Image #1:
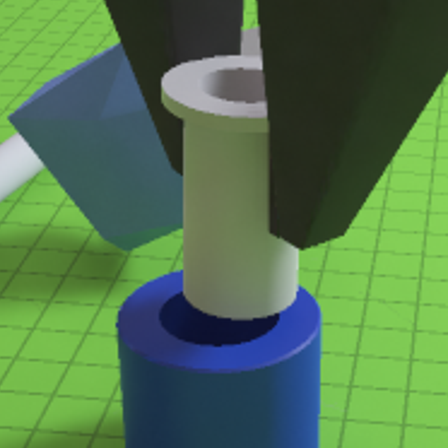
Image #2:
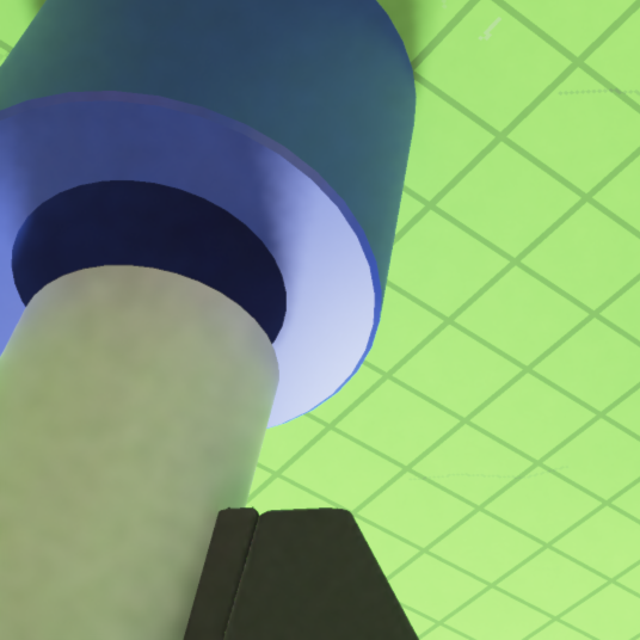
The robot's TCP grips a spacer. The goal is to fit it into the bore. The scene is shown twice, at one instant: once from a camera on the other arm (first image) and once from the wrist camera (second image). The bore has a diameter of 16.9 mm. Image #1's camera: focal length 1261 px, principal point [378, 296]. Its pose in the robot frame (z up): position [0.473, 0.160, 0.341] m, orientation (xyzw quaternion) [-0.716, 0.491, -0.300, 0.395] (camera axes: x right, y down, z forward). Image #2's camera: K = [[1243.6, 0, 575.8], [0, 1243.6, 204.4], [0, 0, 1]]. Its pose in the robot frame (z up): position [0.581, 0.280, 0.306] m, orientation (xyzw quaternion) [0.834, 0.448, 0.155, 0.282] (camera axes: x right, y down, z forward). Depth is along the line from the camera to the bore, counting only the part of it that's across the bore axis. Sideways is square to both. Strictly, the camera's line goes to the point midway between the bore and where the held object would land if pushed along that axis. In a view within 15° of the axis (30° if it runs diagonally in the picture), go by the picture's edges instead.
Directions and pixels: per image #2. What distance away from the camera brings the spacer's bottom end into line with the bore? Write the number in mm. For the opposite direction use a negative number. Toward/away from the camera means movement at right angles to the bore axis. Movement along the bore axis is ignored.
-3.1
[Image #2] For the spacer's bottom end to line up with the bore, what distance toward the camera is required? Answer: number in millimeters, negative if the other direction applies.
3.1
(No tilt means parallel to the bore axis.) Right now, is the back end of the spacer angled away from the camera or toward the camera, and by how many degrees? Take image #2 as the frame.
Away from the camera, 2 degrees
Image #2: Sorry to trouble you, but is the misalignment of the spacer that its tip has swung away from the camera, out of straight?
No
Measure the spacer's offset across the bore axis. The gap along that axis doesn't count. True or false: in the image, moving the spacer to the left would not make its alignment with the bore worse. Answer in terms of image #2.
True
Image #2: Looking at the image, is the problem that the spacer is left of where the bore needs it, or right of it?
It's right of it.
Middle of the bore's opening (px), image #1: [219, 313]
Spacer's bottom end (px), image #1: [240, 289]
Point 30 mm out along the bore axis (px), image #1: [214, 115]
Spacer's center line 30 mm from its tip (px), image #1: [246, 89]
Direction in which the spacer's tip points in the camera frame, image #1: [-0.08, 0.86, 0.50]
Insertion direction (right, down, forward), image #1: [-0.04, 0.86, 0.51]
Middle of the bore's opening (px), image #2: [151, 288]
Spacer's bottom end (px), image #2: [151, 359]
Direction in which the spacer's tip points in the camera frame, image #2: [0.02, -0.64, 0.77]
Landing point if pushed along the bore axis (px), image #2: [162, 328]
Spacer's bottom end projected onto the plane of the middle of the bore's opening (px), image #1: [240, 306]
